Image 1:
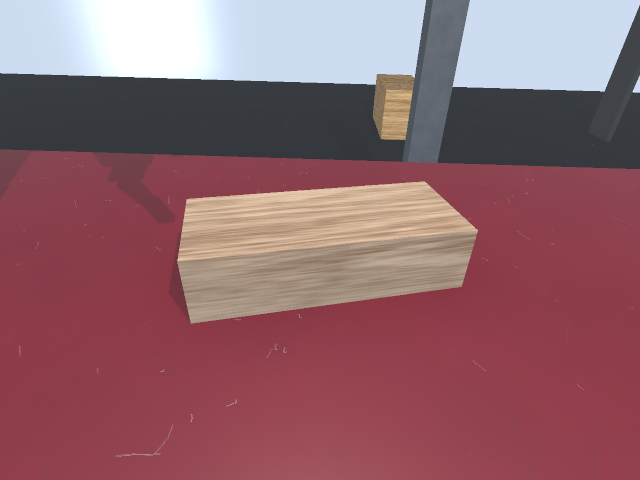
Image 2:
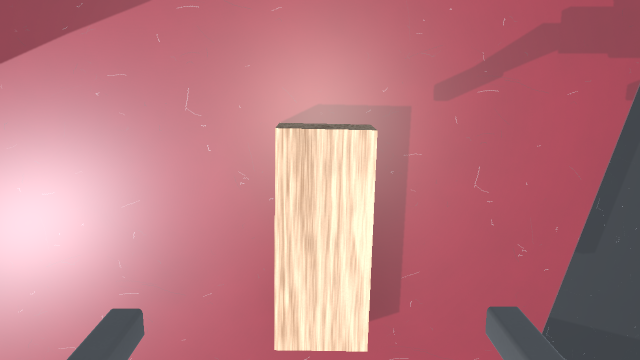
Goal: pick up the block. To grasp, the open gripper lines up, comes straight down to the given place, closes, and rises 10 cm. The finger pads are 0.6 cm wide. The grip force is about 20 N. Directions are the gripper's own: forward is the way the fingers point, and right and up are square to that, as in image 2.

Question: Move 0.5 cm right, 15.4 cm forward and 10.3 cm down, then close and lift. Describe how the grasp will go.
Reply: The fingers miss it, and close on air.
